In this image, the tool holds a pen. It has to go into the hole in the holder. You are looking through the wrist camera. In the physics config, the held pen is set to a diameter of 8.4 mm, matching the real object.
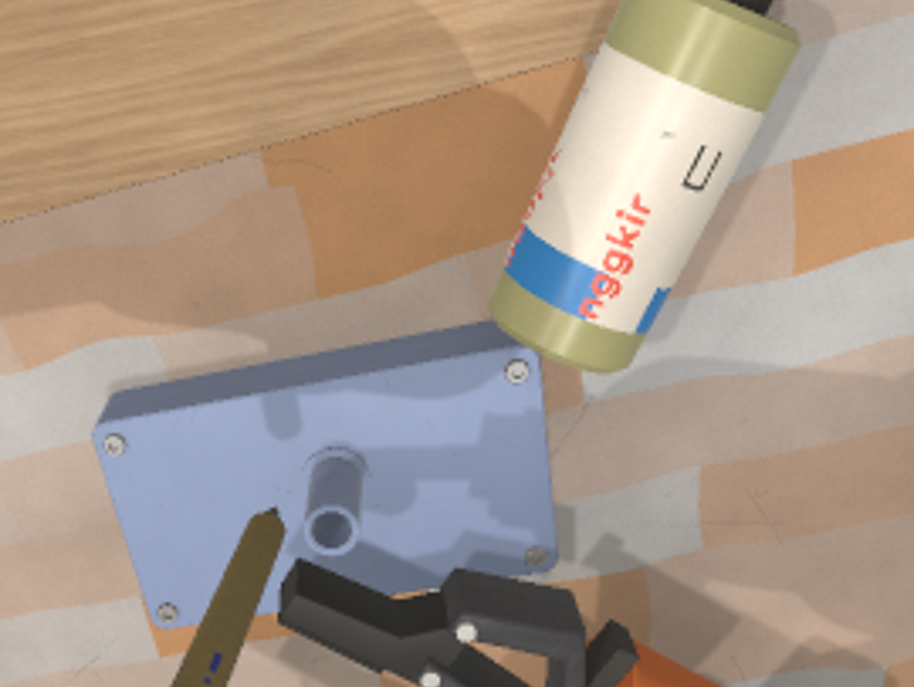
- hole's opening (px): (331, 531)
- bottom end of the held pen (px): (275, 507)
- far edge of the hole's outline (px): (329, 549)
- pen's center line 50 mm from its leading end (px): (237, 598)
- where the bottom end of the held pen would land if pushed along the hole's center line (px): (276, 503)
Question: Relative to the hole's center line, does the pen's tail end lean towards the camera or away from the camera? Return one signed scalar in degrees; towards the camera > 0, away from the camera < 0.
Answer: 6
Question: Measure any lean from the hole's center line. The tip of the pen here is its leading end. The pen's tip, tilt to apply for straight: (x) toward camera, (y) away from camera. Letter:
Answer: x
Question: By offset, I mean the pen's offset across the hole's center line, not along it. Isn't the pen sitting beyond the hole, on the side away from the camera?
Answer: No
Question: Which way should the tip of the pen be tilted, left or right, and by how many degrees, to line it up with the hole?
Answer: Left, 5 degrees
